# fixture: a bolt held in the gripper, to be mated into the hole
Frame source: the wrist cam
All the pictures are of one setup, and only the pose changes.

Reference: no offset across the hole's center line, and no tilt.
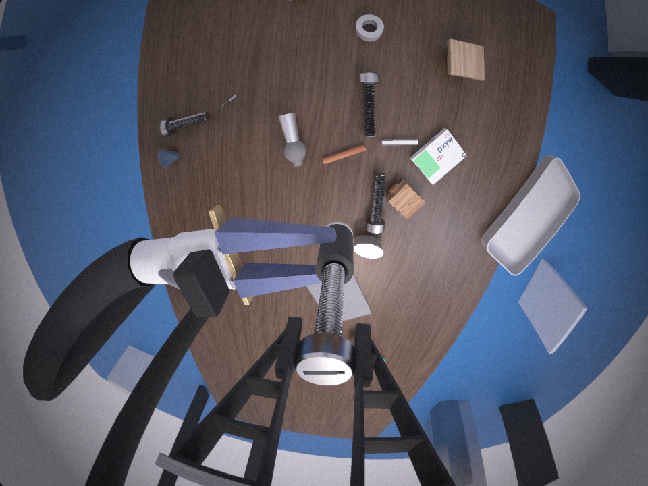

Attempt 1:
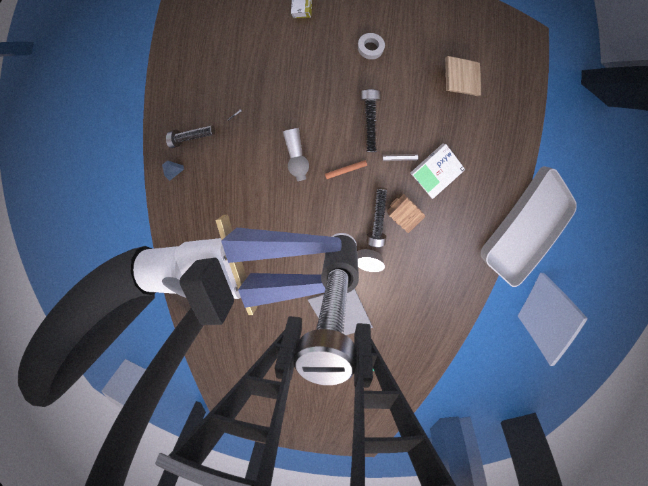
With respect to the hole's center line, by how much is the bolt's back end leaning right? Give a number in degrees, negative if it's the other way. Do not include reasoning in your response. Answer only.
-2
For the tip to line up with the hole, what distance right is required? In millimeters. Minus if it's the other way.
1.5
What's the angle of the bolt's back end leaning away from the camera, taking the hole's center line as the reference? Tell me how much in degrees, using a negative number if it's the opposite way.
-1
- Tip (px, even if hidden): (338, 277)
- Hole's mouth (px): (340, 278)
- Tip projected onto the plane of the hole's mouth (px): (338, 277)
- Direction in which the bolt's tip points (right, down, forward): [0.12, -0.39, 0.91]

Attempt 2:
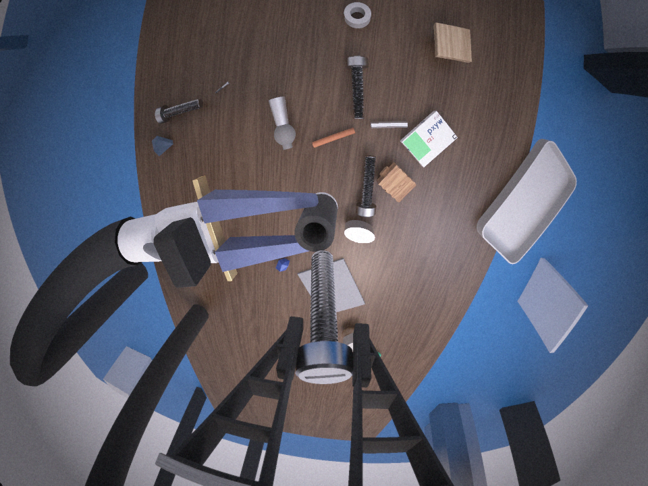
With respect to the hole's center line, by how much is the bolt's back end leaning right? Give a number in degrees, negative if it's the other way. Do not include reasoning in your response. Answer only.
9
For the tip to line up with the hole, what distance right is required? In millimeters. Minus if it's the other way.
-9.4
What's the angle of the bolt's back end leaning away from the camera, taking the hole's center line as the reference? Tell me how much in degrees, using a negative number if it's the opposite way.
12
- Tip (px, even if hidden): (322, 257)
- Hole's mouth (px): (314, 234)
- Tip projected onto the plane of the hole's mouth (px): (323, 252)
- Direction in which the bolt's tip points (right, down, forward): [-0.03, -0.66, 0.75]

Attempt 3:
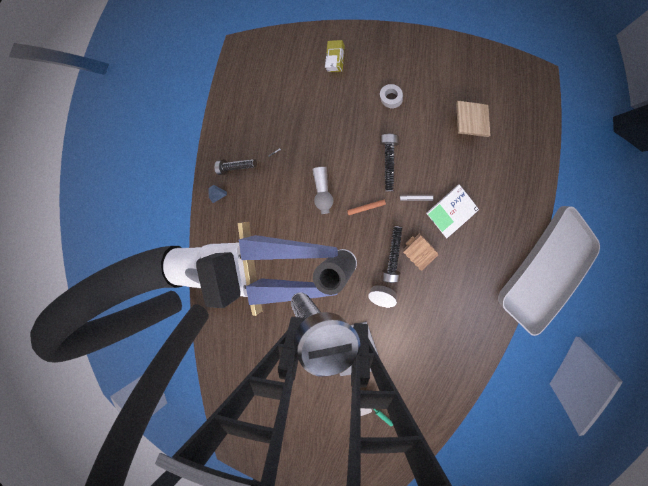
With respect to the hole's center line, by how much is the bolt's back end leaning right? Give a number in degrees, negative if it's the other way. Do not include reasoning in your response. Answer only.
31
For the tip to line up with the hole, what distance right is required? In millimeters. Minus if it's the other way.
15.7
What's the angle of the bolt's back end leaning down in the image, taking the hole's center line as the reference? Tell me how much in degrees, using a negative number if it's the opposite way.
-7
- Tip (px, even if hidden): (300, 301)
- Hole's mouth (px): (329, 278)
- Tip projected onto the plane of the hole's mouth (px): (311, 290)
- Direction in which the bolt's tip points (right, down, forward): [-0.26, -0.04, 0.96]

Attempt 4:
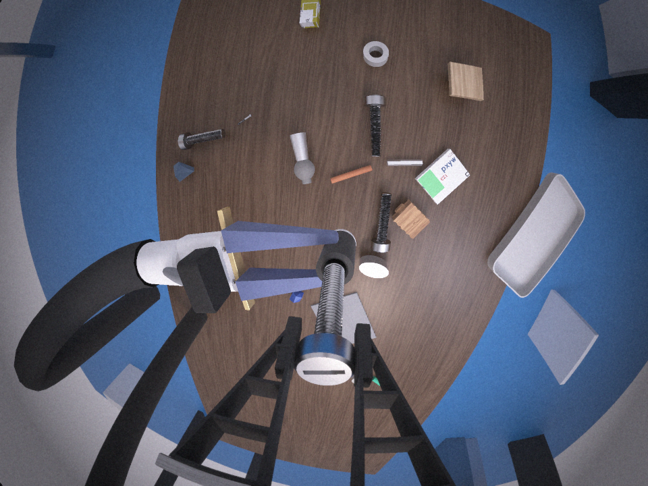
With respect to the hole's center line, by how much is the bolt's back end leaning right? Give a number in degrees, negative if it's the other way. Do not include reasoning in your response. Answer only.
4
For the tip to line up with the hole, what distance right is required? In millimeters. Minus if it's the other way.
0.1
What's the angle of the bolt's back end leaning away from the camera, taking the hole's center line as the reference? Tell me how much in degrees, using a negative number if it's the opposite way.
8
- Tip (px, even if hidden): (334, 271)
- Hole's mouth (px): (334, 270)
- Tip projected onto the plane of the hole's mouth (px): (334, 270)
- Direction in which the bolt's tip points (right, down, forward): [0.08, -0.48, 0.87]

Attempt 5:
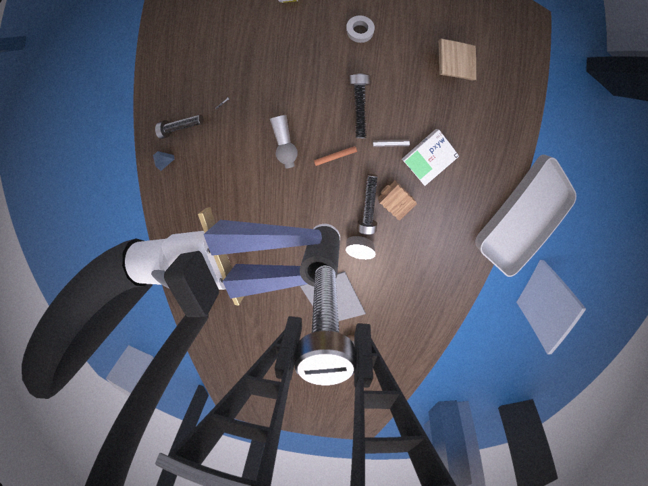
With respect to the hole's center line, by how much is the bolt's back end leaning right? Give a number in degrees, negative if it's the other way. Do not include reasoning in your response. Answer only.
5
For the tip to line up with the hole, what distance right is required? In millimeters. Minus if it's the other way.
-5.3
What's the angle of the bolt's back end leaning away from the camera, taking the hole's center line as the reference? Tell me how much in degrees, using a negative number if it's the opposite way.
-3
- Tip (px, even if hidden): (325, 273)
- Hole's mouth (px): (318, 272)
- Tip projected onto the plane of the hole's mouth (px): (325, 273)
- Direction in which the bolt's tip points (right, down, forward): [-0.01, -0.44, 0.90]

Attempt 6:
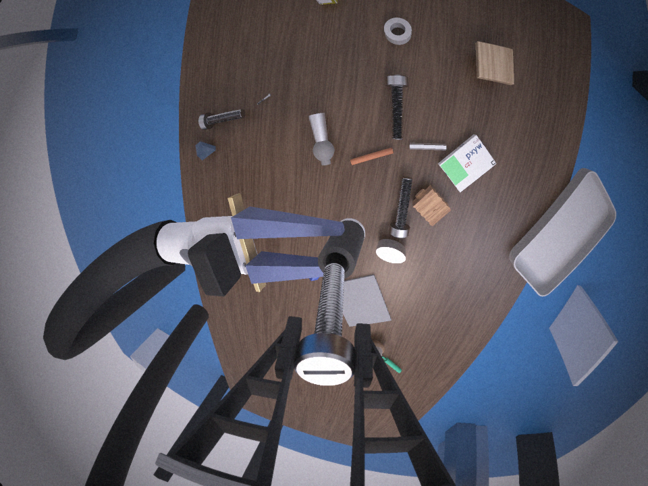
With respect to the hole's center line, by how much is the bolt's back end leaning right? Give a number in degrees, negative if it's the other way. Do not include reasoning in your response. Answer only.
11
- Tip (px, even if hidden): (334, 271)
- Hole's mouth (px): (336, 263)
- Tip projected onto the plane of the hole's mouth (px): (335, 268)
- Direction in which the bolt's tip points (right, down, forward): [0.08, -0.48, 0.87]

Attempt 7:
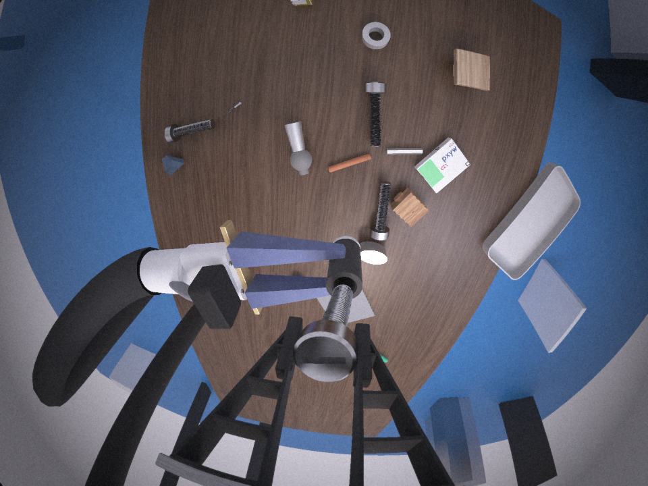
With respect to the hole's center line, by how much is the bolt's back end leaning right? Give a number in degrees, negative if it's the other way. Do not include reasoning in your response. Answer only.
-5
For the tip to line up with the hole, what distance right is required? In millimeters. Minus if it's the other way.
0.7
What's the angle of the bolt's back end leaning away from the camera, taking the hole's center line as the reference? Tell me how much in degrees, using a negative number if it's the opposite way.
-20
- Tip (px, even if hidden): (343, 293)
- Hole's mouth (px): (344, 286)
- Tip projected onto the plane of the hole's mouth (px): (343, 288)
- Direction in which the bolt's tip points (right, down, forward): [0.16, -0.17, 0.97]
